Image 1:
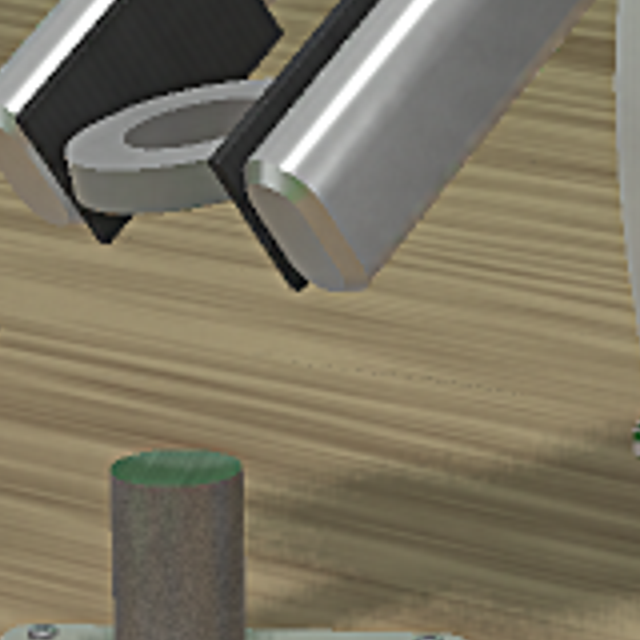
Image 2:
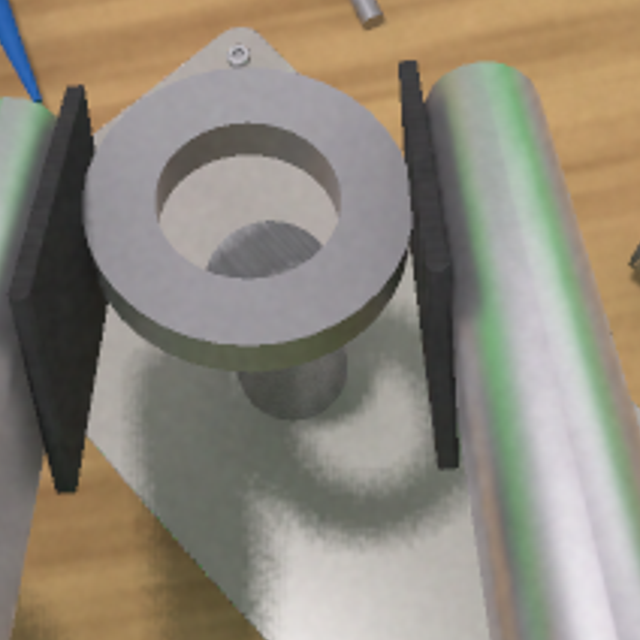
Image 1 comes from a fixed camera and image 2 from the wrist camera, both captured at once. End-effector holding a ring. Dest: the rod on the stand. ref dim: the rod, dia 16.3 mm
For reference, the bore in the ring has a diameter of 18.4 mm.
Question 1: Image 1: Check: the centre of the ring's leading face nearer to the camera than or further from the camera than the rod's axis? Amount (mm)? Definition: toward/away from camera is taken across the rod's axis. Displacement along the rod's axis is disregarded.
Further, 5.5 mm
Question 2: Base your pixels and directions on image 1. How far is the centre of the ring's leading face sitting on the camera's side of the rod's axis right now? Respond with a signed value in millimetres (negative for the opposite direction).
-5.5
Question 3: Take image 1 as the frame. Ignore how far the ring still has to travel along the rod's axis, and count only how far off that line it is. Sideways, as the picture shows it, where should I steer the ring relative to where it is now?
Further left
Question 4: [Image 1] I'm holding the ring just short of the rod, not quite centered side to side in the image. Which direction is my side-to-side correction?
Leftward.
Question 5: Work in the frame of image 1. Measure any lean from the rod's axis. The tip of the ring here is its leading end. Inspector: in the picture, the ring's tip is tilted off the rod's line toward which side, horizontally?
Right
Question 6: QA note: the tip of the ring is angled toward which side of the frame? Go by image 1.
Right
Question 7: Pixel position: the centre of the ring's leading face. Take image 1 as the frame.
x=208, y=168
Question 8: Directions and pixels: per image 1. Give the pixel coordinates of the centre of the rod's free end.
x=176, y=467
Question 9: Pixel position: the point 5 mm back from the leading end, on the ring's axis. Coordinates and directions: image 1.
x=199, y=129
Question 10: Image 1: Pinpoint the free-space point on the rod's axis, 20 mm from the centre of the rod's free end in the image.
x=171, y=309
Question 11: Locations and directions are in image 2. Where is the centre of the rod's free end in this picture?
x=269, y=281
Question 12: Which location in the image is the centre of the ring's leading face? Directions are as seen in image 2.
x=248, y=229
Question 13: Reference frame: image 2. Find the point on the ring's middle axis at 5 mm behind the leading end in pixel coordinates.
x=248, y=202
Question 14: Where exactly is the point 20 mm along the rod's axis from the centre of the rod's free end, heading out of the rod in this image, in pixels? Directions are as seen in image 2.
x=253, y=222
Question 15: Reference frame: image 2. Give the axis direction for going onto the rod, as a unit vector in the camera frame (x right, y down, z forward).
[-0.01, 0.49, 0.87]
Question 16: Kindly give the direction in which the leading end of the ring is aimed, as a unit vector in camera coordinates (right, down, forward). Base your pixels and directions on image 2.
[-0.09, 0.65, 0.76]
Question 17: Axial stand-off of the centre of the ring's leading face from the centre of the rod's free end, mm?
36.3 mm
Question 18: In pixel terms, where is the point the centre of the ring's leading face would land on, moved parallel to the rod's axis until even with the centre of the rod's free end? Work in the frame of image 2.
x=278, y=336
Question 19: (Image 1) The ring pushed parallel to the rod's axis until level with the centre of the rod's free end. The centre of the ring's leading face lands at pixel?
x=215, y=454
